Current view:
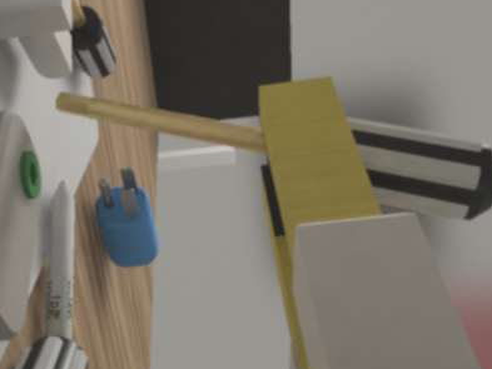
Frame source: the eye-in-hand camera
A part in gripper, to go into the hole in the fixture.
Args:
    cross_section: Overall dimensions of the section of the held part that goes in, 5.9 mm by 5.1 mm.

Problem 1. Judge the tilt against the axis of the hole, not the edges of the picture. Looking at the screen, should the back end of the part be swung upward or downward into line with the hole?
upward
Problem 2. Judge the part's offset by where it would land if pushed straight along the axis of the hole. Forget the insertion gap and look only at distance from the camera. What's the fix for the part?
Move it toward the camera.
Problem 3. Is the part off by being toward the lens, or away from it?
Away from the lens, 17 mm.
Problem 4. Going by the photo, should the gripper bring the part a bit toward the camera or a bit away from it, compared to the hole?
A bit toward the camera, 17 mm.
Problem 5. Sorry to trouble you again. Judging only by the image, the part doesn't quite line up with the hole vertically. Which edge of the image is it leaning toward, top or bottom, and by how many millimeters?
Top, 18 mm
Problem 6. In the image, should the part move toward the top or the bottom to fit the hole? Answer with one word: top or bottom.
bottom
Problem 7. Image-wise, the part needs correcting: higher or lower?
Lower
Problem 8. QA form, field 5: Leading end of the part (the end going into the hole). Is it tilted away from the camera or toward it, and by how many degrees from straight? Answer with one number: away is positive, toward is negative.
14°
